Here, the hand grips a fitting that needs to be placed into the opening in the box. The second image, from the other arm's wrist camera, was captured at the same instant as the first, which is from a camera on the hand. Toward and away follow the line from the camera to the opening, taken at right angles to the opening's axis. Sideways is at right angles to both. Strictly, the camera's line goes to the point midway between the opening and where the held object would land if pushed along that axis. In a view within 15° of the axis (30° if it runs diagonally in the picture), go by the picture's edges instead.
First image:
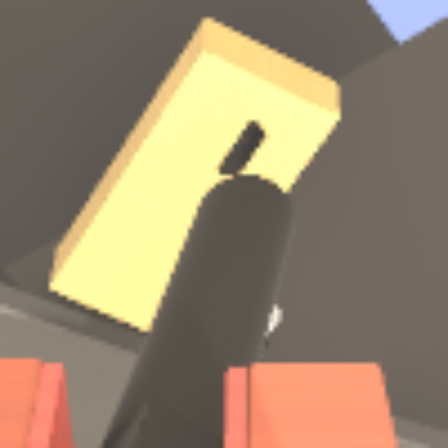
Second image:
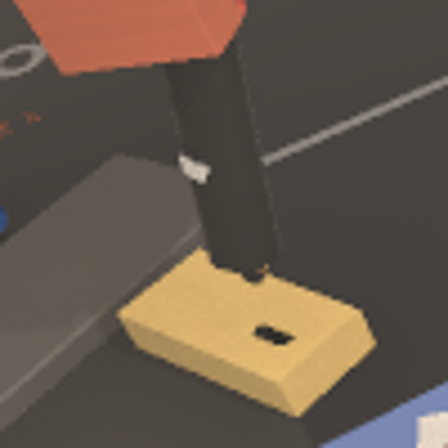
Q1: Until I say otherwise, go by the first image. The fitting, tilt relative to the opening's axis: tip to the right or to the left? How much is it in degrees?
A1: right, 8°

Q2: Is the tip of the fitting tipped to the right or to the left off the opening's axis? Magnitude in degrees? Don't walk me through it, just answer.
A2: right, 8°

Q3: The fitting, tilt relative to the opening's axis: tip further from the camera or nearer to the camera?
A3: further

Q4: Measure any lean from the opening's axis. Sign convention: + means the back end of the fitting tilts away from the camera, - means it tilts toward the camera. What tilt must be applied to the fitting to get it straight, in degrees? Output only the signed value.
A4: +10

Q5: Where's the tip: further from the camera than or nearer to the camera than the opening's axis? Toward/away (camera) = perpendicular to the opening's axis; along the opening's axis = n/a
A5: nearer

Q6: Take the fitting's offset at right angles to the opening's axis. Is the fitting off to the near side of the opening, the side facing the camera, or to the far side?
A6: near
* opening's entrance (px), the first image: (243, 150)
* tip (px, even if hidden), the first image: (252, 199)
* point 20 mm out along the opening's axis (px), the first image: (241, 259)
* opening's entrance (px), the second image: (272, 335)
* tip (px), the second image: (251, 281)
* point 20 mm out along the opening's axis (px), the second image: (220, 239)
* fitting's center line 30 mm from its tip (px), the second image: (211, 105)
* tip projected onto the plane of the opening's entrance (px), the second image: (282, 339)
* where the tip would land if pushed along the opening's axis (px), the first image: (252, 135)
